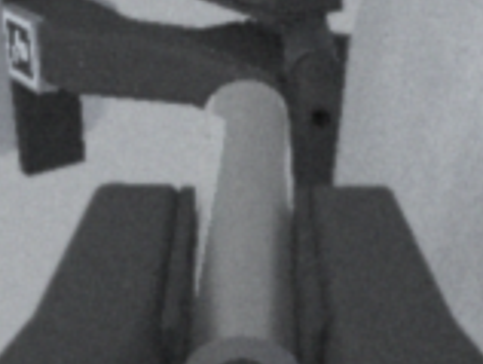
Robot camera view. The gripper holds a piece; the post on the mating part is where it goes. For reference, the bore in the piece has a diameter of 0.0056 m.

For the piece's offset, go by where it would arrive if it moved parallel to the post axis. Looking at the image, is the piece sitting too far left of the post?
Yes
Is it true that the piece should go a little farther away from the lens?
Yes
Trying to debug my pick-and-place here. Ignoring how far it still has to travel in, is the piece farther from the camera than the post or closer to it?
Closer
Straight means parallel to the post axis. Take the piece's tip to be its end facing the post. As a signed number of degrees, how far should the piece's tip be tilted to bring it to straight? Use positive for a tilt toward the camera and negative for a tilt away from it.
-6.6°
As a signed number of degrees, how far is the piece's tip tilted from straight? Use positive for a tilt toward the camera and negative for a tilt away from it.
+6.6°
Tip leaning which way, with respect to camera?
Toward the camera.
